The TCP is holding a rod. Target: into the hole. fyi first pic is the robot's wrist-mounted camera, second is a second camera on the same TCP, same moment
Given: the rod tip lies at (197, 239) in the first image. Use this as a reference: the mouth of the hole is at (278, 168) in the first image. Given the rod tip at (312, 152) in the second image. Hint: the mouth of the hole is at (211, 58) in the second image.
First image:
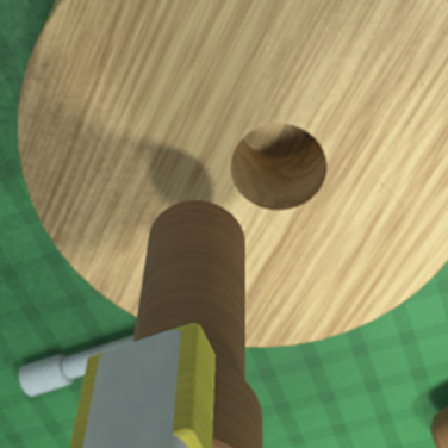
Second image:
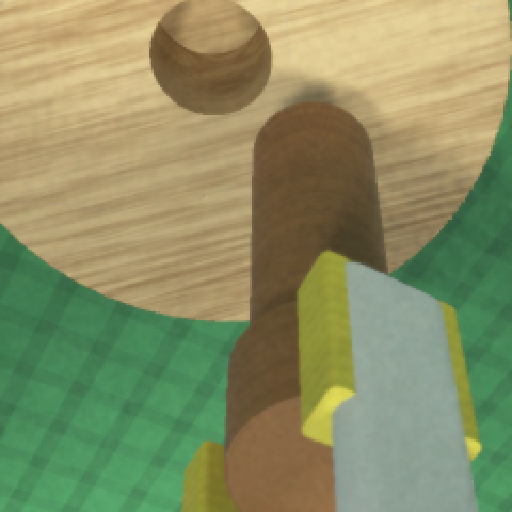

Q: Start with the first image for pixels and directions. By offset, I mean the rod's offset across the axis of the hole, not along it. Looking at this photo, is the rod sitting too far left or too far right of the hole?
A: It's sitting too far left.
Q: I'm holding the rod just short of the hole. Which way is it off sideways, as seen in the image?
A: Left.
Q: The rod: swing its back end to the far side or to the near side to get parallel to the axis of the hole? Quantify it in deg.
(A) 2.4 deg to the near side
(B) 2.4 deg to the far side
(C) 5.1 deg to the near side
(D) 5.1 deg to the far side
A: B
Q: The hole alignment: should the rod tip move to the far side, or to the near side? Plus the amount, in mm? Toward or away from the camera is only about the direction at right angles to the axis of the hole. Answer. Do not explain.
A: near side, 7.7 mm
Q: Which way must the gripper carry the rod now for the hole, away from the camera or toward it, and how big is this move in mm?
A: Toward the camera, 7.7 mm.
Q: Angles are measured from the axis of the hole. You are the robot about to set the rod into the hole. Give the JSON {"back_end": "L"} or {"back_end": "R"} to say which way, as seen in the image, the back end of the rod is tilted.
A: {"back_end": "R"}
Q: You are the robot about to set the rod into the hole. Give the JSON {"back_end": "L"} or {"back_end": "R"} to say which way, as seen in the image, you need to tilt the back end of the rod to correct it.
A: {"back_end": "L"}
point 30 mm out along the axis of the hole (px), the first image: (277, 245)
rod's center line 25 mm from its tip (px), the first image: (192, 307)
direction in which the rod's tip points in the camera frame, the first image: [0.00, -0.62, 0.78]
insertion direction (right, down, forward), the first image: [0.03, -0.65, 0.76]
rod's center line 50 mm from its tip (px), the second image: (323, 342)
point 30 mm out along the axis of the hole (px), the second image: (214, 147)
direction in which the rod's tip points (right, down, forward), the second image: [-0.07, -0.72, 0.69]
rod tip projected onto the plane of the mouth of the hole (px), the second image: (305, 102)
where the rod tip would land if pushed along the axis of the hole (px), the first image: (202, 195)
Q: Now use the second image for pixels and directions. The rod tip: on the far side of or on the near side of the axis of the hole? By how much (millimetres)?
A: far side, 8.9 mm
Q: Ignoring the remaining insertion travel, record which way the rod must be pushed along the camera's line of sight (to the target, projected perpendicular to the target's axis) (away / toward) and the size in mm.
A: Toward, 8.9 mm
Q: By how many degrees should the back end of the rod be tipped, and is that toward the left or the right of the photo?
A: 2.9°, toward the right.
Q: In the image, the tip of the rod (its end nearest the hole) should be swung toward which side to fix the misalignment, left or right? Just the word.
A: left
